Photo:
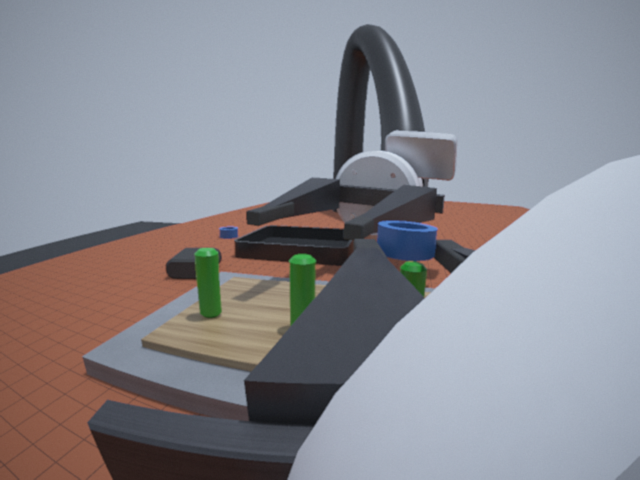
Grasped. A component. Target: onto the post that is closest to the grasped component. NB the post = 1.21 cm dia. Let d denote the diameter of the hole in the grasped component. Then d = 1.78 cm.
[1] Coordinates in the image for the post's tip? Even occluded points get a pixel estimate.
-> (414, 263)
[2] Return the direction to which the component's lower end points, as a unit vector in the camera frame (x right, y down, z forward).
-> [-0.05, 0.98, 0.20]
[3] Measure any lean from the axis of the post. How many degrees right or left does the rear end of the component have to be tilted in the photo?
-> 2.1° left.
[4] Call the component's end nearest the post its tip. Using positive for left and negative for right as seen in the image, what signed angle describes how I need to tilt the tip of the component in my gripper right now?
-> -2.1°
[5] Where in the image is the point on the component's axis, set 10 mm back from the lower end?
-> (407, 231)
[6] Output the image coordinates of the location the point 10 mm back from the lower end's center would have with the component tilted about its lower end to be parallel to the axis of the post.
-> (406, 231)
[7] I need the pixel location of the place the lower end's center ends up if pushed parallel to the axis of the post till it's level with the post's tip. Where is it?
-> (404, 264)
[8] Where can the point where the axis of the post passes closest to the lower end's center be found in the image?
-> (415, 253)
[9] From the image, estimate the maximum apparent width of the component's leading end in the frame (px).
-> 58
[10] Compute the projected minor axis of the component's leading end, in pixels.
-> 13
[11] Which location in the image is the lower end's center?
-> (405, 253)
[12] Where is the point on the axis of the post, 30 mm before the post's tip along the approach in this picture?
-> (418, 195)
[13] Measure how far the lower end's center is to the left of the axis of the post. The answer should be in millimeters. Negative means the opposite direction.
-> 4.3
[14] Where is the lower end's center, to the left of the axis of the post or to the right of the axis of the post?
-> Left
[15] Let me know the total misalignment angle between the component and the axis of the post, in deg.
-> 2.1
